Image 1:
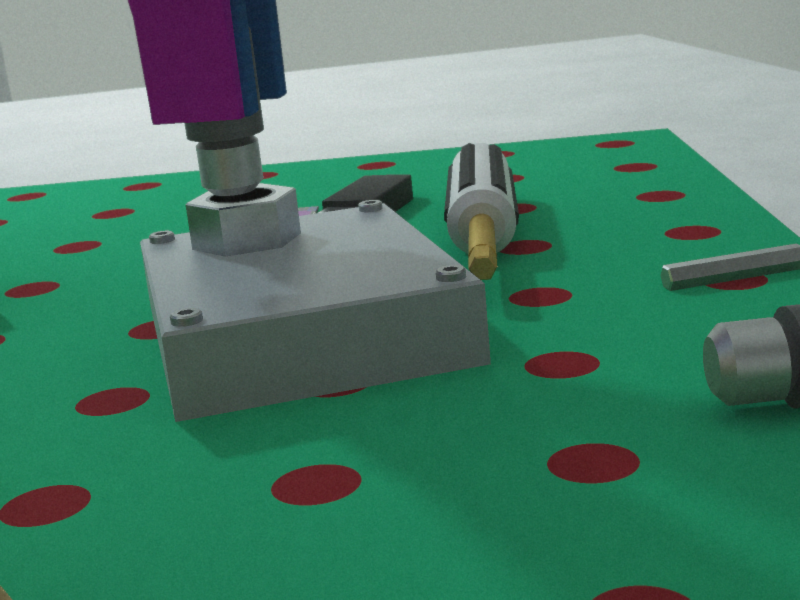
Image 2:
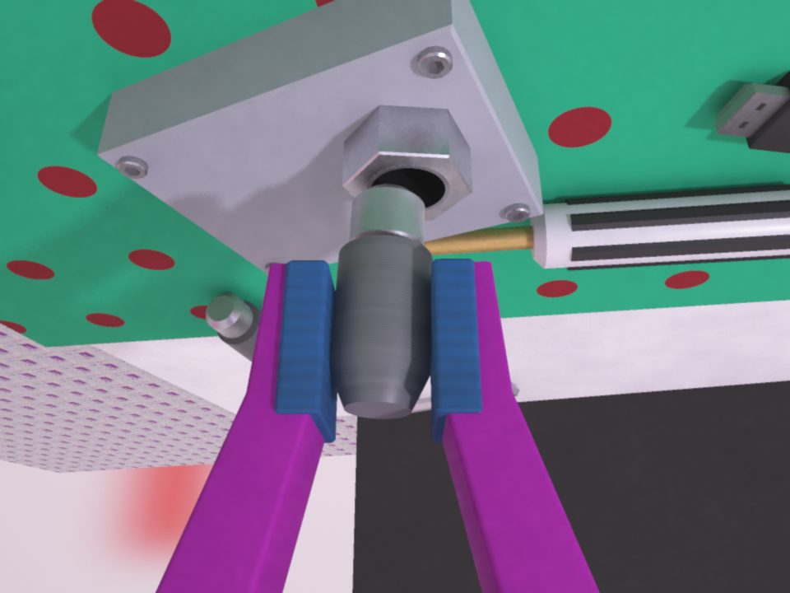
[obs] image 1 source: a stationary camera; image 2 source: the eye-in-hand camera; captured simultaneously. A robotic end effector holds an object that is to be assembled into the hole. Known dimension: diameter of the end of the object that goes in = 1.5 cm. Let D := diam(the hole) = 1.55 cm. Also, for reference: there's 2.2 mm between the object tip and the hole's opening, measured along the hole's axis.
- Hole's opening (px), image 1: (240, 195)
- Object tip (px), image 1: (233, 190)
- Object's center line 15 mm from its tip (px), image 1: (224, 129)
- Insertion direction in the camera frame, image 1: [0.09, 0.95, 0.30]
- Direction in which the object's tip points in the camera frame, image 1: [0.10, 0.94, 0.33]
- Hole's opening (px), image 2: (408, 190)
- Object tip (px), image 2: (388, 198)
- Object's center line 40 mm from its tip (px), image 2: (378, 386)
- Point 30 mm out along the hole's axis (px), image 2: (409, 324)
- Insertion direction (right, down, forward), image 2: [0.00, -0.91, 0.42]
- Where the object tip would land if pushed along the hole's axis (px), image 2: (388, 189)
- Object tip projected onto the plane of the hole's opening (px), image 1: (235, 199)

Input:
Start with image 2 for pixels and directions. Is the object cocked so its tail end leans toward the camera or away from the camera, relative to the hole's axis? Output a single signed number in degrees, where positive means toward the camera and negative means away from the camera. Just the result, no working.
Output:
0

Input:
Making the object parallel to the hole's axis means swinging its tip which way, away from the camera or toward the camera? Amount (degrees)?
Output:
0°

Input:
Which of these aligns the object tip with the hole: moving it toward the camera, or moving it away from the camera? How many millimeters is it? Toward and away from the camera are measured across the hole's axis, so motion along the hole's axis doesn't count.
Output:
Away, 0.2 mm

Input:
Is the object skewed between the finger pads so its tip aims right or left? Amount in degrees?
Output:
Right, 2°

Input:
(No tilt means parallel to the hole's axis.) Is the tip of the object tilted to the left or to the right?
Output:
The tip is tilted to the right.

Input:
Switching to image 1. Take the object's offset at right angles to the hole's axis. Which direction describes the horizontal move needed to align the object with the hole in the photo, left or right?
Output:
Right

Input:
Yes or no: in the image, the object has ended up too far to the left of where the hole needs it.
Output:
Yes
